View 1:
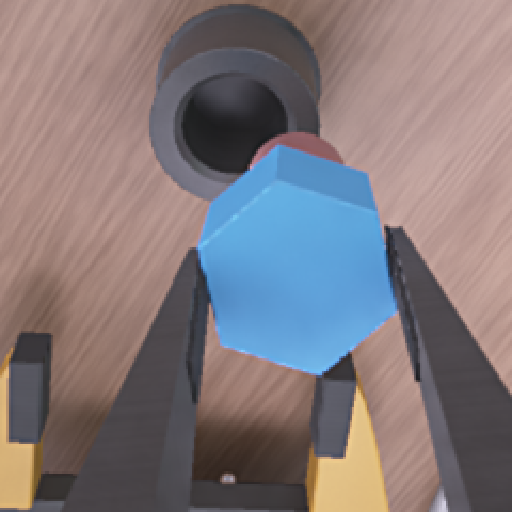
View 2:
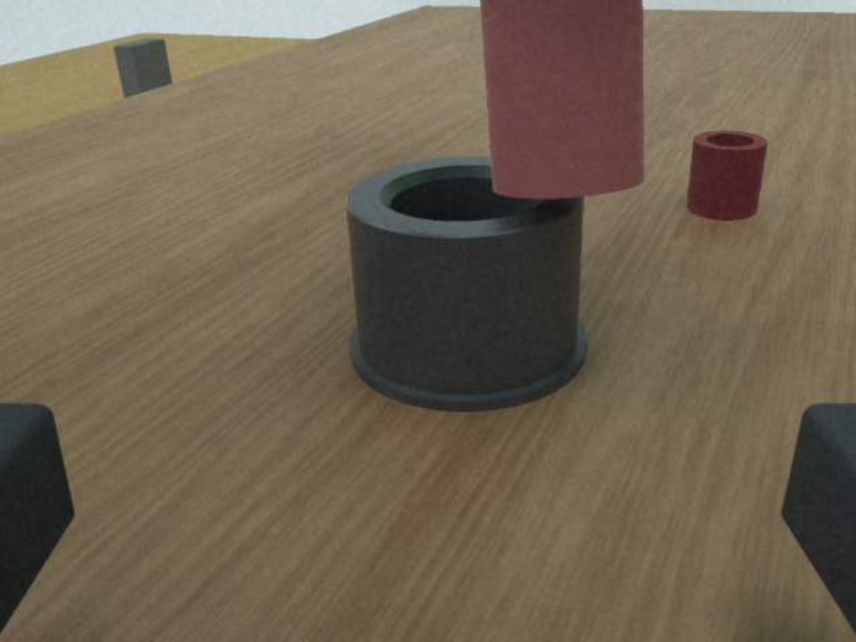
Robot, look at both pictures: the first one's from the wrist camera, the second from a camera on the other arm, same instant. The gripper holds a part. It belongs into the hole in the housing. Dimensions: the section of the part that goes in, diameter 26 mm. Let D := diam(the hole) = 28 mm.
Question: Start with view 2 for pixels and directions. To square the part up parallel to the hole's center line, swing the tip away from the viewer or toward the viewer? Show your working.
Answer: If it were straight, the part would be seen about 71° from end-on
It's seen about 80° from end-on
Its tail end leans 80 - 71 = 9° away from the viewer, so its tip points toward the viewer
Answer: away

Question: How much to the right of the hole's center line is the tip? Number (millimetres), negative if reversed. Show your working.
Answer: Tip at [567, 183], hole at [463, 190]
Gap along the axis ≈ 4.2 mm
Pushed straight in, it lands at [566, 206]
Its miss has a component of 102.6 px to the right
Scale that way ≈ 5.51 px/mm
Offset = 102.6 / 5.51 = 18.6 mm
Answer: 18.6

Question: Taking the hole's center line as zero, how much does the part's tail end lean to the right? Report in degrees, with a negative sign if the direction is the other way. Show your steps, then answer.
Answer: Tip at [567, 183]
20 mm back along its center line: [562, 63]
If it were straight, that would be at [571, 65]
The difference has a component of 8.1 px to the left
At about 6.16 px/mm, that's 8.1 / 6.16 = 1.3 mm
Its tail end leans asin(1.3 / 20) = 4° that way, so its tip points to the right
Answer: -4

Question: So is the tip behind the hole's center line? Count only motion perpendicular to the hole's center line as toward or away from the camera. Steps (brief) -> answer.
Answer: View 2: tip at [567, 183], hole at [463, 190]
View 1: tip at [297, 180], hole at [234, 129]
Let g be the gap along the axis, d the offset away from view 2's camera, and s the offset to the right in view 2
s ≈ 18.6 mm
In view 2 it looks 0.6 mm out along the axis: 0.95 g + 0.33 d - 0.02 s = 0.6
In view 1 it looks 11.9 mm out along the axis: 0.41 g - 0.91 d + 0.1 s = 11.9
Solving: g = 4.2 mm, d = -9.1 mm
Answer: no
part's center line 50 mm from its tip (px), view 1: [298, 256]
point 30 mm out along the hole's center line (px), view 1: [229, 183]
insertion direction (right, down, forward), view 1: [-0.01, -0.31, 0.95]
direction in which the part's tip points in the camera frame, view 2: [0.09, 0.94, 0.32]
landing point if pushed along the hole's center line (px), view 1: [297, 173]

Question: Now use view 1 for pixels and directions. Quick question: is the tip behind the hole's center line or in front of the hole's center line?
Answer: behind

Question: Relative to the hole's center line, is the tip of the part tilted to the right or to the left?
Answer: right

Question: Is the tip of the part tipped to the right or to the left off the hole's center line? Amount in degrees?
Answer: right, 2°
